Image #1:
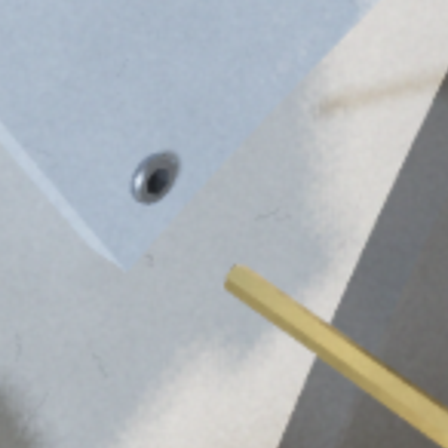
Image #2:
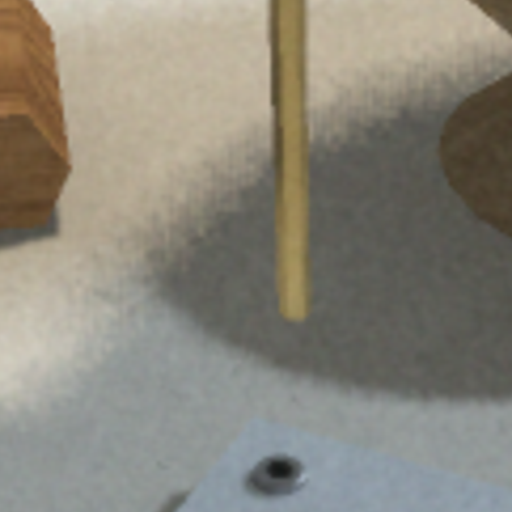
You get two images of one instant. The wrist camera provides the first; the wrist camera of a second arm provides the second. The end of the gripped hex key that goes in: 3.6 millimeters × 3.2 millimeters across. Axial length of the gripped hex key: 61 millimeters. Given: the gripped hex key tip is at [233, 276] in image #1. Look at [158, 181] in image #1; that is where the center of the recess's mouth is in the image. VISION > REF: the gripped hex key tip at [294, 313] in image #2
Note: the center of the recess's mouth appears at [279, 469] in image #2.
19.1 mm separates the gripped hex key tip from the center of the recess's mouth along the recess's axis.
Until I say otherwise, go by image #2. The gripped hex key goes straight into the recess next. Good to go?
No. Swing the gripped hex key's back end 2 deg closer to the camera, pivoting on its tip. Shift the gripped hex key 2 mm left and 4 mm closer to the camera. Then guide it straight in.
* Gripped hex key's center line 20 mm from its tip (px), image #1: [358, 364]
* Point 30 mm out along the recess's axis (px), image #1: [328, 286]
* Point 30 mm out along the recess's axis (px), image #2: [272, 246]
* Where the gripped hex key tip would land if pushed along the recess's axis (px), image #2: [297, 447]
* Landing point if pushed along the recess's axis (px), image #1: [131, 210]
